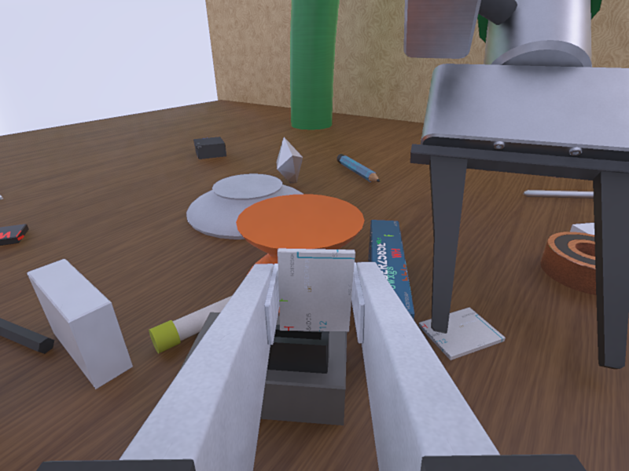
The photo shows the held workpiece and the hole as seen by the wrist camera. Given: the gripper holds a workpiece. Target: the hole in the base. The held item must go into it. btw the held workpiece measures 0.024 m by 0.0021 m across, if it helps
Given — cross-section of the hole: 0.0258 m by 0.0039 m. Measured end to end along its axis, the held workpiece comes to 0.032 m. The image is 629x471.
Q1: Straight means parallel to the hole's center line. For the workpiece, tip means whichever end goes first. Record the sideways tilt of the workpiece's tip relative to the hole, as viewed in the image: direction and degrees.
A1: Left, 2°
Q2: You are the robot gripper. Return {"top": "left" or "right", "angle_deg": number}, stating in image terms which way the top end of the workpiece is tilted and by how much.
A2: {"top": "right", "angle_deg": 2}
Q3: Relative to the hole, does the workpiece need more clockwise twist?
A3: Yes.
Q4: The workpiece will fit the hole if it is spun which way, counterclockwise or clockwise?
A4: clockwise
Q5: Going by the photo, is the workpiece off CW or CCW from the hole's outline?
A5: It's off 5° CCW.
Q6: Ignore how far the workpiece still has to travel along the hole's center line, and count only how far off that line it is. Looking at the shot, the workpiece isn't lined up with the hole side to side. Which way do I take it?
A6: Left
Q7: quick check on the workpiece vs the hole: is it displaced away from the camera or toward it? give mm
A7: toward the camera, 2 mm
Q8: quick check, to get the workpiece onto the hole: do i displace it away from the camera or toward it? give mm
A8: away from the camera, 2 mm
